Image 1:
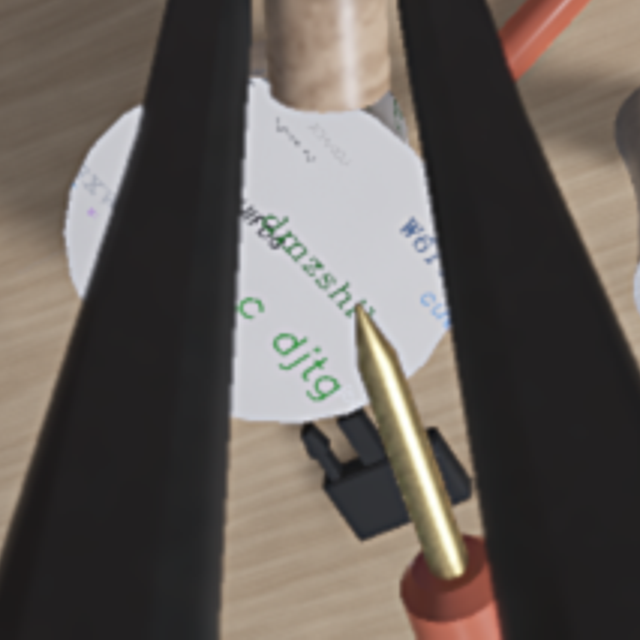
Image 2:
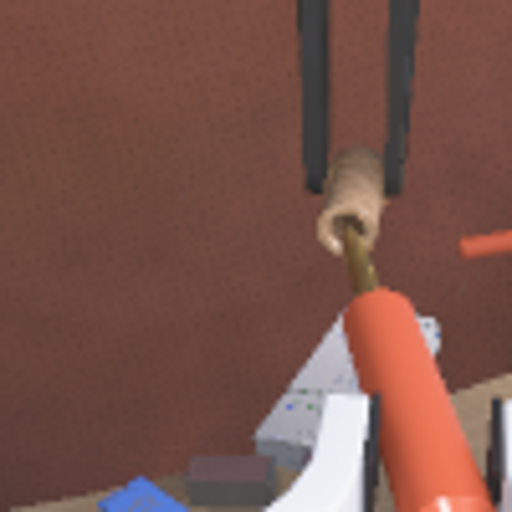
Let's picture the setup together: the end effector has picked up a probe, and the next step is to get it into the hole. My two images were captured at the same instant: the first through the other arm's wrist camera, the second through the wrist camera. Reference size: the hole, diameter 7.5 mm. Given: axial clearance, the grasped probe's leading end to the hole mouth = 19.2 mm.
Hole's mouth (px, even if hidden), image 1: (329, 90)
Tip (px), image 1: (357, 304)
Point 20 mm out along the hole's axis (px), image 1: (338, 260)
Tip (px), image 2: (345, 225)
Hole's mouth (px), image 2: (346, 231)
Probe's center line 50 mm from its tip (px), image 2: (393, 365)
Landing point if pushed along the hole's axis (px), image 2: (355, 187)
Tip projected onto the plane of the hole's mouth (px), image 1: (348, 131)

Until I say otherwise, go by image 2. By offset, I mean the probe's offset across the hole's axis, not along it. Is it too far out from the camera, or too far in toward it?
Too far in toward the camera, 10.9 mm.
